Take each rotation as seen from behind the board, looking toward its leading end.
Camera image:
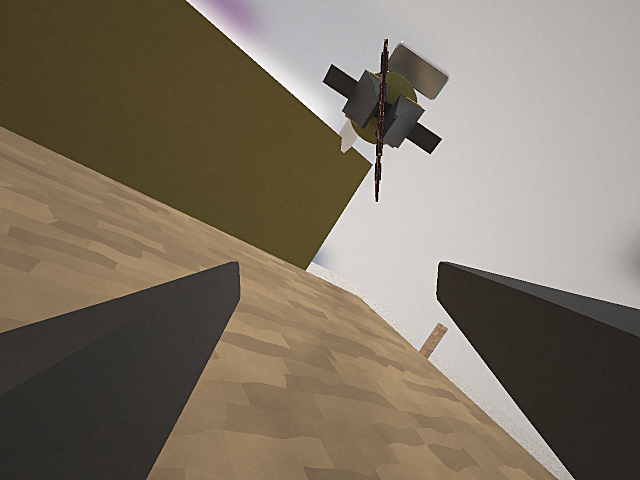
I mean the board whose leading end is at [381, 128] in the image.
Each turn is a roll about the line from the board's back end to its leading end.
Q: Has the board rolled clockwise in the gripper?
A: yes
